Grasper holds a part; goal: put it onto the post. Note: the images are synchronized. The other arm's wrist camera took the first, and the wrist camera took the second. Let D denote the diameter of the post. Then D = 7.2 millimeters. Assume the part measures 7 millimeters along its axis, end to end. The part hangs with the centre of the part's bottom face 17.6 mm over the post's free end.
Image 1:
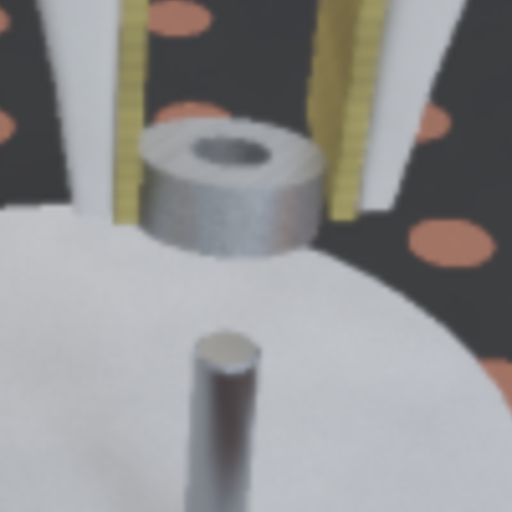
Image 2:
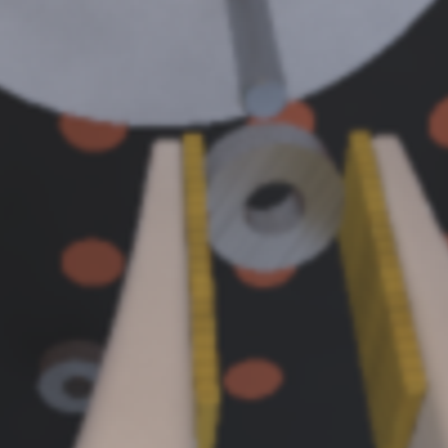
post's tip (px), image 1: [227, 348]
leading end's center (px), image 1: [223, 221]
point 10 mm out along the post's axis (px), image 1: [232, 270]
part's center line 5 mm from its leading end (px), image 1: [228, 175]
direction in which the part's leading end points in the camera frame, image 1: [-0.08, 0.88, 0.46]
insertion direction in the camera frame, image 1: [-0.02, 0.78, 0.63]
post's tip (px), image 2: [264, 100]
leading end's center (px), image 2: [264, 184]
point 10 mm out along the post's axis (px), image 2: [271, 139]
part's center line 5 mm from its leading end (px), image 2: [271, 200]
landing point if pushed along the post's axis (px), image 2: [253, 113]
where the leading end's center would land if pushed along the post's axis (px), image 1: [214, 361]
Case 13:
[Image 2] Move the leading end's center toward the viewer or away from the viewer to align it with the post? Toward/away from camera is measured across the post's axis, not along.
toward
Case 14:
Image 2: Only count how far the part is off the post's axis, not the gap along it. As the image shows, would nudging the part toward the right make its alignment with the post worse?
No
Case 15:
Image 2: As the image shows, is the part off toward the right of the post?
No
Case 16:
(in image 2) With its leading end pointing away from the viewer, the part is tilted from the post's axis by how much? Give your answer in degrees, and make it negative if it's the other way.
10
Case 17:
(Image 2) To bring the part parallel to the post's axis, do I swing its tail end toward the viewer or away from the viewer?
away
